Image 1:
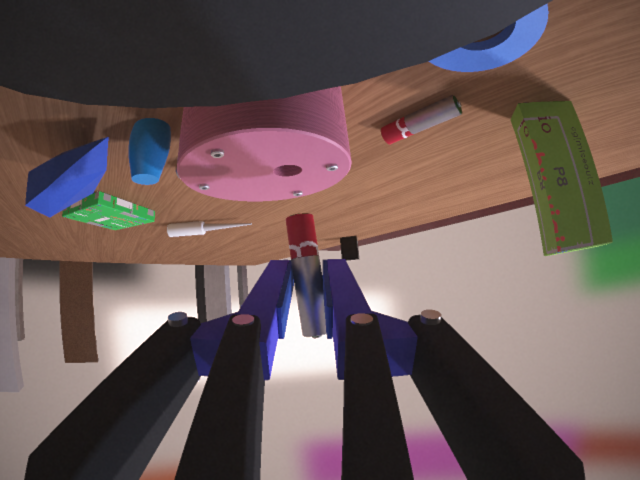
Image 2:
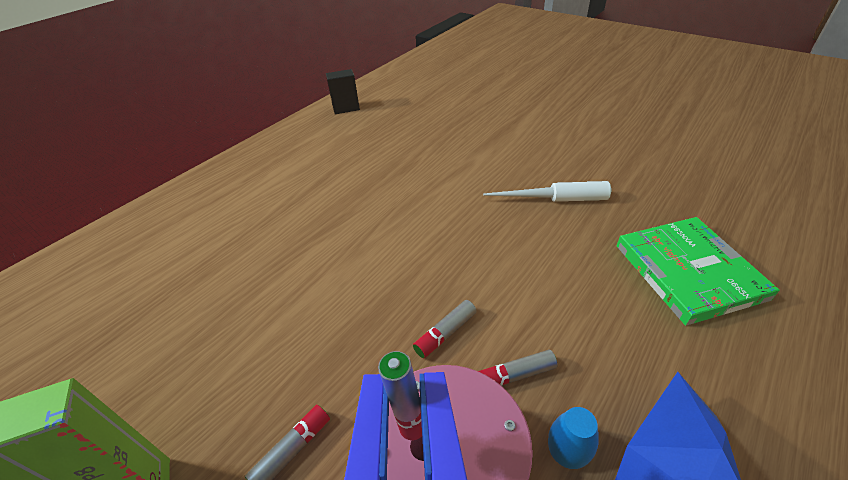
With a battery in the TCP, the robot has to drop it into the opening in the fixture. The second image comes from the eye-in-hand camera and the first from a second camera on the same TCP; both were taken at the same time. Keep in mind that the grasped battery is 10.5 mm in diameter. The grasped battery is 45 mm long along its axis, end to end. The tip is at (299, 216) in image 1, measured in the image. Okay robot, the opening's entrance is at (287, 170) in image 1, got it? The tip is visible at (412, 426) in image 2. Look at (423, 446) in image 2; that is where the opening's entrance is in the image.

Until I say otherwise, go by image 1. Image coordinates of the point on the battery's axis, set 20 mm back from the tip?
(306, 269)
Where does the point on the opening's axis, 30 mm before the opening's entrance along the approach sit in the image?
(292, 246)
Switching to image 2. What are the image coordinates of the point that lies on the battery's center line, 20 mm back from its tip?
(405, 401)
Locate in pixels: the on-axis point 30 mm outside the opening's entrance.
(419, 413)
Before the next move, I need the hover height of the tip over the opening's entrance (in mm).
19
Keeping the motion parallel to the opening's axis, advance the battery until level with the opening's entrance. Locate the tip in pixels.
(415, 446)
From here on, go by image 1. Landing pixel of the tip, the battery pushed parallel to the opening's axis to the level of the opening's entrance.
(296, 170)
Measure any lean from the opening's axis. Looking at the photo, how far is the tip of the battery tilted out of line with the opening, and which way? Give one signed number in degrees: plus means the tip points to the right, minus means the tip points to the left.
-4°
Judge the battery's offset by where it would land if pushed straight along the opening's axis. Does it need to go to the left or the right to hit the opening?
left
